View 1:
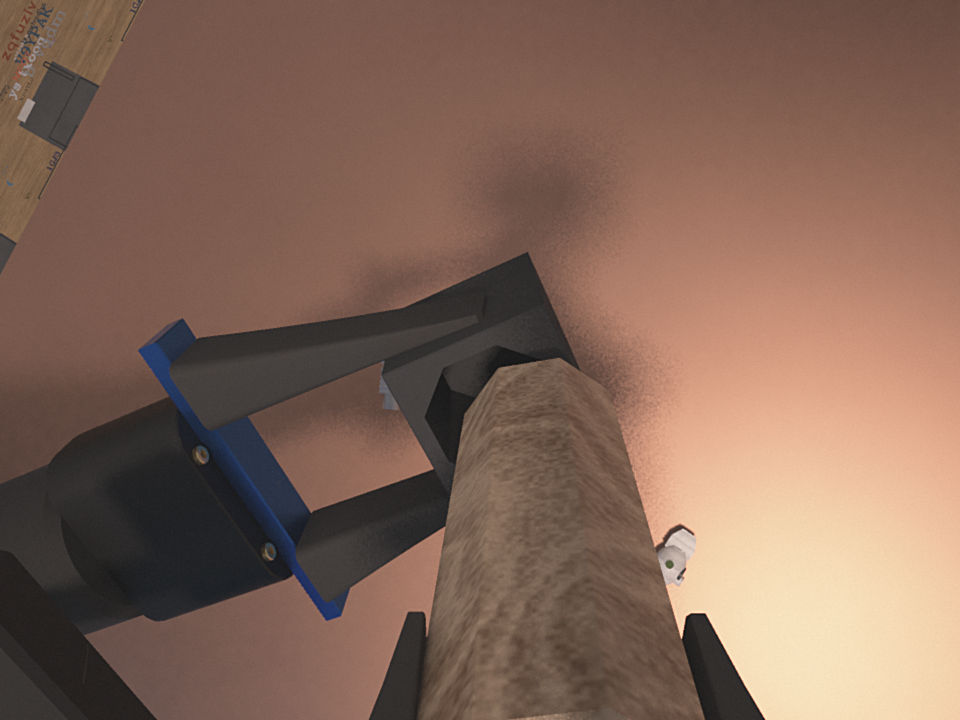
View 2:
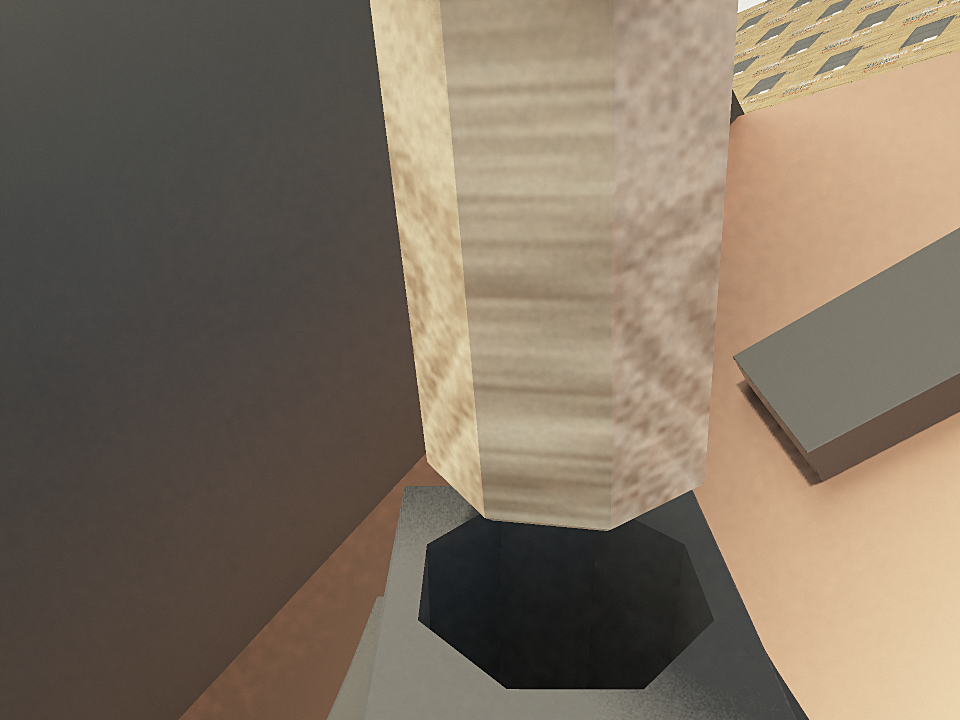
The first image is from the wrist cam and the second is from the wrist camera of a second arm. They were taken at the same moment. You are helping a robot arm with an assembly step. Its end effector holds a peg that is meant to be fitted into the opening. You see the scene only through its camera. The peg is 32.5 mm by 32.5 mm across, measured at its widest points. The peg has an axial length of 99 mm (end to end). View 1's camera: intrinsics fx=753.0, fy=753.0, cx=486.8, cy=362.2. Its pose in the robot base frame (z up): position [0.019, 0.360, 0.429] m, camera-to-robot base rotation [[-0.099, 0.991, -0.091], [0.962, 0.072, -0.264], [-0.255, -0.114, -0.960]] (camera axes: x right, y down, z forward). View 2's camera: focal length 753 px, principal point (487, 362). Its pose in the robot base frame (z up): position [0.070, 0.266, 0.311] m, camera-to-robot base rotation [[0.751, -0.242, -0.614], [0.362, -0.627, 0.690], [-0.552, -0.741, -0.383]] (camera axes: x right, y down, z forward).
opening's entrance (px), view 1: (498, 413)
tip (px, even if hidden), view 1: (541, 427)
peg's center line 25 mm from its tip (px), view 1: (544, 482)
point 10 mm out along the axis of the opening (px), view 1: (500, 433)
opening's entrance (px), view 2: (560, 579)
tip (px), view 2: (567, 449)
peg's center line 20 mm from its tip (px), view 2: (564, 300)
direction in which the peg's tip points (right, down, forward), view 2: [0.07, 0.90, 0.44]
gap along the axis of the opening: 12.5 mm
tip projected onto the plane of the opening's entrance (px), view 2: (563, 532)
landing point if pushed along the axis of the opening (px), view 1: (536, 403)
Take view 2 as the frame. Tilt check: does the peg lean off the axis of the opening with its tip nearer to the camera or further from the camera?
further
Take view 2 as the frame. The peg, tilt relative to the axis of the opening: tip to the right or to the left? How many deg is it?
4° right
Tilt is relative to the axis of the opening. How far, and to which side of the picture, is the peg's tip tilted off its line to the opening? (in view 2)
4° to the right
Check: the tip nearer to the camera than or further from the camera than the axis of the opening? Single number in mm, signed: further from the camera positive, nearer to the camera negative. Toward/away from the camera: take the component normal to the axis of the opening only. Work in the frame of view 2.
9.4
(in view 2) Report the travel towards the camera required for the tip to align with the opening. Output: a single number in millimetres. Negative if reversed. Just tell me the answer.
9.4
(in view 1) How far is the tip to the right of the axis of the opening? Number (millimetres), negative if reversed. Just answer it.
9.4
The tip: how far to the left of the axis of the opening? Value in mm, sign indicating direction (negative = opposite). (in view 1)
-9.4
